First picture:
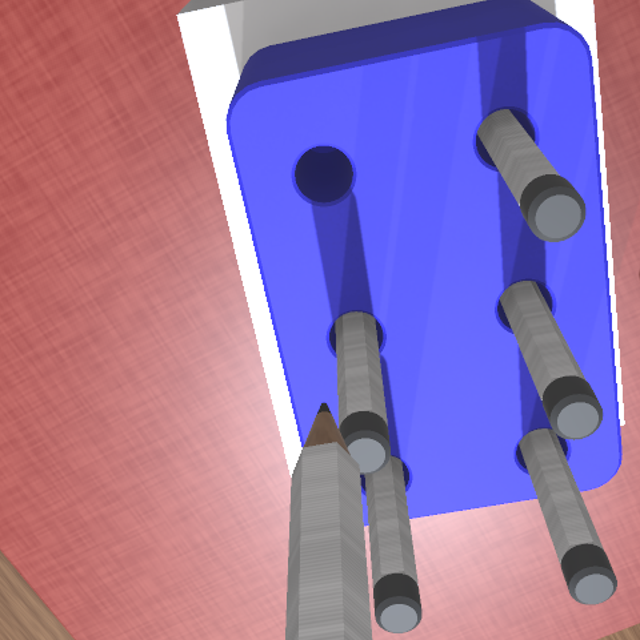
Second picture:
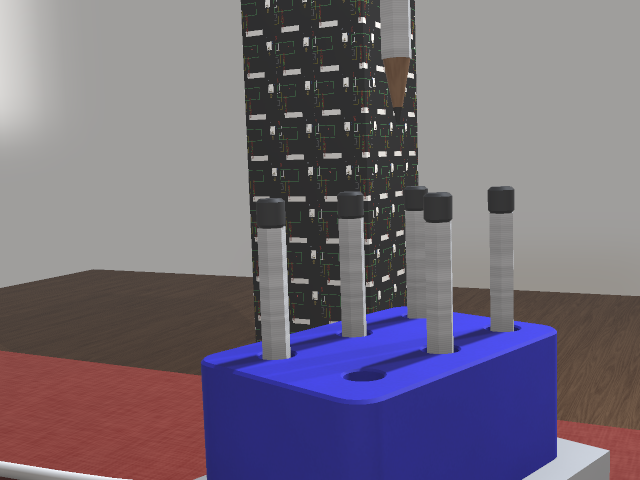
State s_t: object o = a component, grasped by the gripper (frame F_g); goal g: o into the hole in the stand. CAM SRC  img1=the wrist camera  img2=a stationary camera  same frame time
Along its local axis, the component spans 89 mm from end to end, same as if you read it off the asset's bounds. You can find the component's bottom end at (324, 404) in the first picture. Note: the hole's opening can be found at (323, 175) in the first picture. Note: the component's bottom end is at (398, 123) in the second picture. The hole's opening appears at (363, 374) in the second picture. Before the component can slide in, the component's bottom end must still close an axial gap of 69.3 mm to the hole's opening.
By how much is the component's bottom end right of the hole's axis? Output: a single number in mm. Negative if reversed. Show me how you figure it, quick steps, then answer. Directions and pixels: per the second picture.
Leading end at (398, 123), hole at (363, 374)
Gap along the axis ≈ 69.3 mm
Pushed straight in, it lands at (403, 365)
Its miss has a component of 40.3 px right
Scale that way ≈ 3.53 px/mm
Offset = 40.3 / 3.53 = 11.4 mm
Answer: 11.4
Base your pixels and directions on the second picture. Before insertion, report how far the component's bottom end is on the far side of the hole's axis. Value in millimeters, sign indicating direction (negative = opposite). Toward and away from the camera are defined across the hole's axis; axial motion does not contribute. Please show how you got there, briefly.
The second picture: leading end at (398, 123), hole at (363, 374)
The first picture: leading end at (324, 404), hole at (323, 175)
Let g be the gap along the axis, d the offset away from the second picture's camera, and s the offset to the right in the second picture
s ≈ 11.4 mm
In the second picture it looks 69.0 mm out along the axis: 0.96 g + 0.28 d - 0.01 s = 69.0
In the first picture it looks -0.3 mm across the axis (right is positive): 0.77 d - 0.63 s = -0.3
Solving: g = 69.4 mm, d = 8.9 mm
Answer: 8.9
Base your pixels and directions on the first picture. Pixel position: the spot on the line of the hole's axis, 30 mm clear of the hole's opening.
(324, 222)
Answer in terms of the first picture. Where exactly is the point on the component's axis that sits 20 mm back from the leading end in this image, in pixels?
(325, 480)
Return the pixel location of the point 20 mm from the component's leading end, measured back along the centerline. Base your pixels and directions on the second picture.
(396, 50)
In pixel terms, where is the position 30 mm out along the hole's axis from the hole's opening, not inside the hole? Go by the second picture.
(360, 268)
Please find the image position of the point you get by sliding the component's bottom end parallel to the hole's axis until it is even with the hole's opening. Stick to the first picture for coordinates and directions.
(323, 244)
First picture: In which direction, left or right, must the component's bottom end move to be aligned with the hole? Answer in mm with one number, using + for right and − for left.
0.3
